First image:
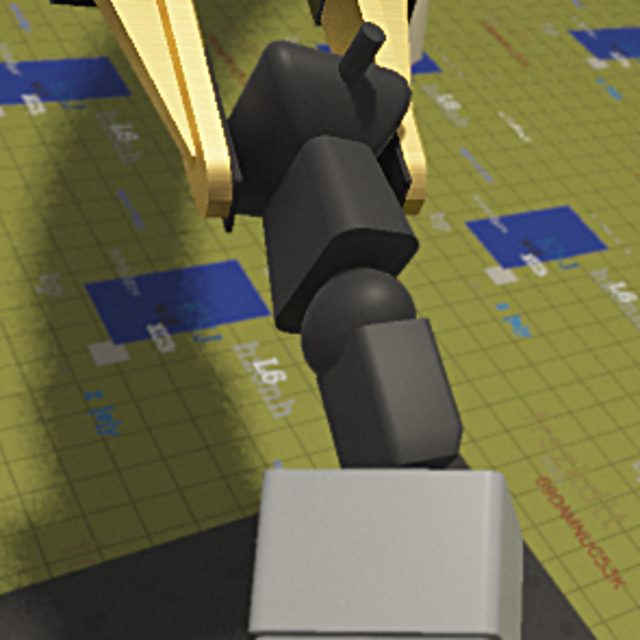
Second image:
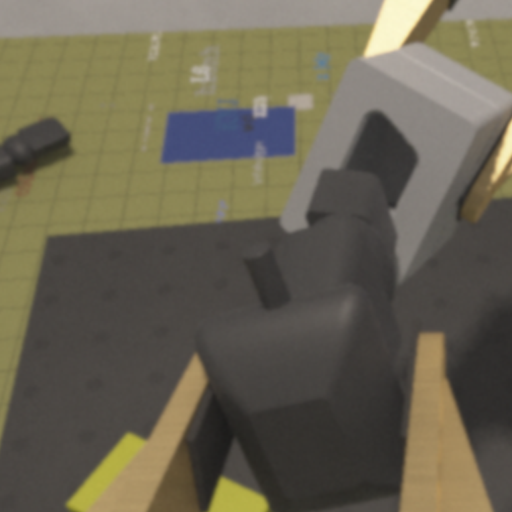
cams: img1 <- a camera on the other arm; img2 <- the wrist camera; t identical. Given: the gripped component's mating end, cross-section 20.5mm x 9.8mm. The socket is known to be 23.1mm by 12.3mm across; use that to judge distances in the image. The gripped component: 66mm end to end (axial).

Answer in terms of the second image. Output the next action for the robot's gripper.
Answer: Tilt the gripped component's back end 15° left and 12° up in the image, pivoting on its tip. Turn it 39° clockwise, as seen from its back end. Shift the gripped component 4 mm up in the image. Then push it straight in.
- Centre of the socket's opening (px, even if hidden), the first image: (409, 510)
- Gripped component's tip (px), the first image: (403, 484)
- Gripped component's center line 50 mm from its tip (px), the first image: (314, 181)
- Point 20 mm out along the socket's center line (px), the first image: (417, 363)
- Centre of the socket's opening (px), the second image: (374, 177)
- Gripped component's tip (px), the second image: (364, 205)
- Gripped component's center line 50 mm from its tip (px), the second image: (325, 370)
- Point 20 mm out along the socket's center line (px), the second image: (329, 204)
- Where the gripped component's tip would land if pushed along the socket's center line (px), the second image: (373, 199)
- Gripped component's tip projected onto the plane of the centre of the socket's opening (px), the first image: (401, 516)
